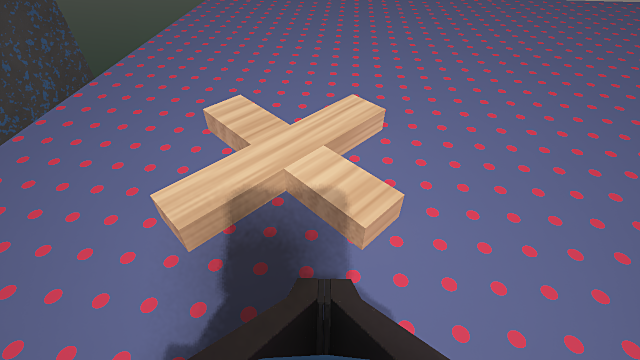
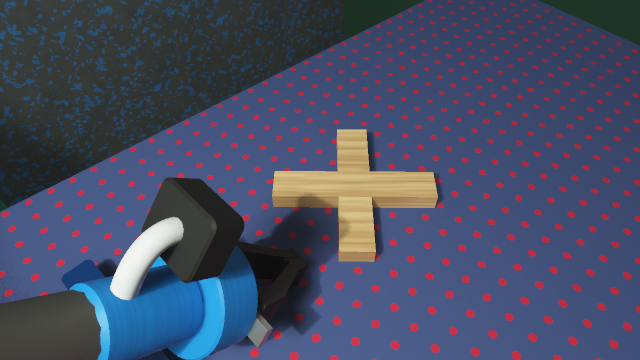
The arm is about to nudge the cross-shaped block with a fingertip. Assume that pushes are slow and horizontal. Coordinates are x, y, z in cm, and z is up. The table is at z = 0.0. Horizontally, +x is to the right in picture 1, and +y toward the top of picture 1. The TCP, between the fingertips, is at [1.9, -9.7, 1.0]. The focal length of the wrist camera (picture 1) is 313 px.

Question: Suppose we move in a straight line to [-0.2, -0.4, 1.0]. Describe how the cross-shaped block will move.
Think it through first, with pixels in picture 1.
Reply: The push goes from [323, 308] to [287, 155].
In picture 1, it goes mostly up.
The center of mass is at [288, 156].
The push's line passes through the center of mass.
Pushing up, through the center of mass, slides it with almost no turn.
Answer: It slides along with almost no turn.

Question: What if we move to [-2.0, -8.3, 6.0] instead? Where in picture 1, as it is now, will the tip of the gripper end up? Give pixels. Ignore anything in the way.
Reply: [195, 185]
